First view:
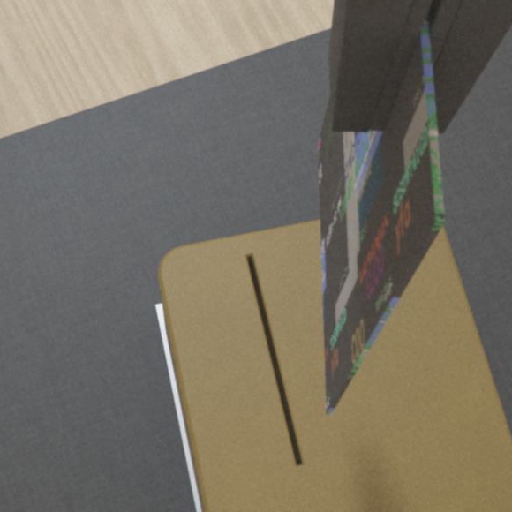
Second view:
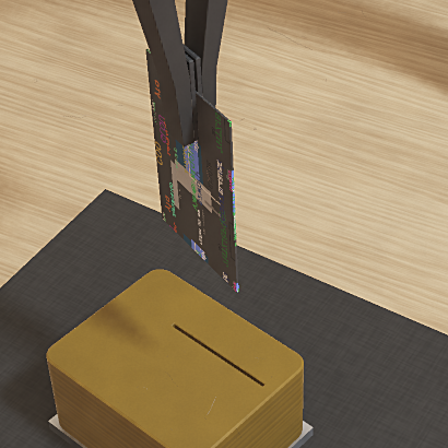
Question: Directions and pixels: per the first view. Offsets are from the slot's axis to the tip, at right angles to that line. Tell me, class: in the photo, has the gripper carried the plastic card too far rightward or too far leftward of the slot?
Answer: It has carried it too far rightward.
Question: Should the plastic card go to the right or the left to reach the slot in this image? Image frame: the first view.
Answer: The left
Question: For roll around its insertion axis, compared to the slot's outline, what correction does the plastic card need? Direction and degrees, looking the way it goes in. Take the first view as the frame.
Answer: Counterclockwise 13°
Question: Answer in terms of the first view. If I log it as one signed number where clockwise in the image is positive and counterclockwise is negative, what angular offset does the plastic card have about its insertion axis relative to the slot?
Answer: 13°
